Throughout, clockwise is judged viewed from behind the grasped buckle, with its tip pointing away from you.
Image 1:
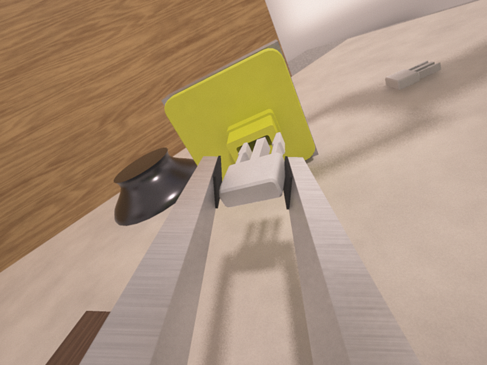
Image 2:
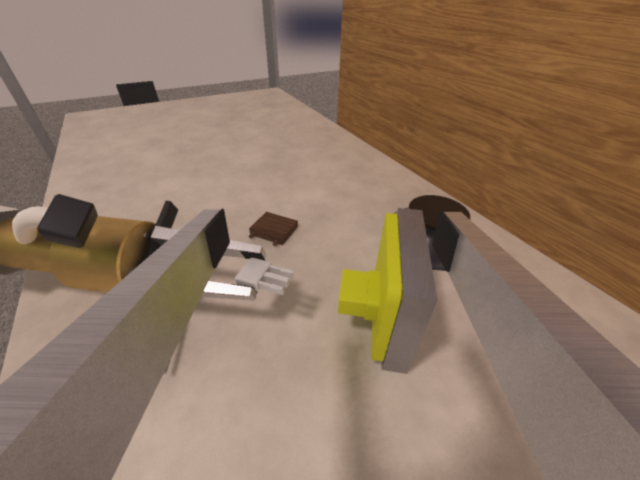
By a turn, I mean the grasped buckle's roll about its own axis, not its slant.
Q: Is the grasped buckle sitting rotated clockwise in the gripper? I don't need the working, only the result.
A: no
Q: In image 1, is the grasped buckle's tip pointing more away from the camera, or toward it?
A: away
